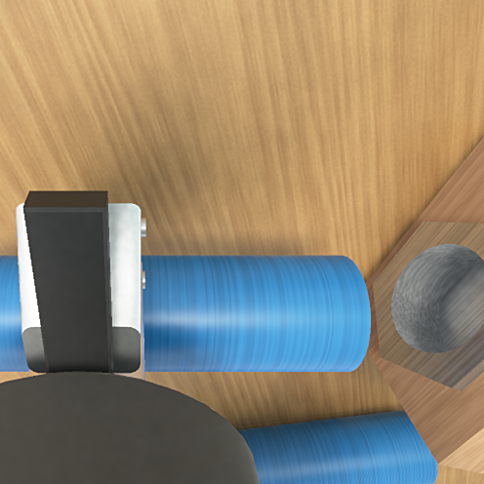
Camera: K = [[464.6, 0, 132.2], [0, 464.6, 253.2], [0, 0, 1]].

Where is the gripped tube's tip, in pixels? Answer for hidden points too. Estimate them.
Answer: (341, 312)

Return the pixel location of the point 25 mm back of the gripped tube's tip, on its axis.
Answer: (257, 312)

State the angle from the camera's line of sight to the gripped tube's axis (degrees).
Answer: 66

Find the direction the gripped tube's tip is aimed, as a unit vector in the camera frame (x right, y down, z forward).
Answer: [1.00, 0.00, 0.00]

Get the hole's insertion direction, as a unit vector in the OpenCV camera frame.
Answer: [0.94, 0.27, 0.23]

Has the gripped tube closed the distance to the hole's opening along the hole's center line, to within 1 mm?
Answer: No

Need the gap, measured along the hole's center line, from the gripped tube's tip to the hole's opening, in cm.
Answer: 3.30

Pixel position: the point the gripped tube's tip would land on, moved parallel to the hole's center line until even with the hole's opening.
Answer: (429, 338)

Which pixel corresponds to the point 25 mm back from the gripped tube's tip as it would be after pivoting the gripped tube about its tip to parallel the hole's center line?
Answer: (268, 291)

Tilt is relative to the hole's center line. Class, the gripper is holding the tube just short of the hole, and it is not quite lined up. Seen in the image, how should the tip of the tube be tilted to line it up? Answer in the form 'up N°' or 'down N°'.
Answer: down 17°

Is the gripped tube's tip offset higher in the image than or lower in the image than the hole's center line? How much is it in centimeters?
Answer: 1.29 cm lower

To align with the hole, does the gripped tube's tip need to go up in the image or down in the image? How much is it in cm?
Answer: 1.29 cm up

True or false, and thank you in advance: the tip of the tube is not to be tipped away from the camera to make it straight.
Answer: False

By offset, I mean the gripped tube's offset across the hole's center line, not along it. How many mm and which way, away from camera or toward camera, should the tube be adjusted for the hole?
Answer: 2.4 mm away from the camera.

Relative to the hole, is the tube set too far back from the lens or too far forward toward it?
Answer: Too far forward toward the lens, 2.4 mm.
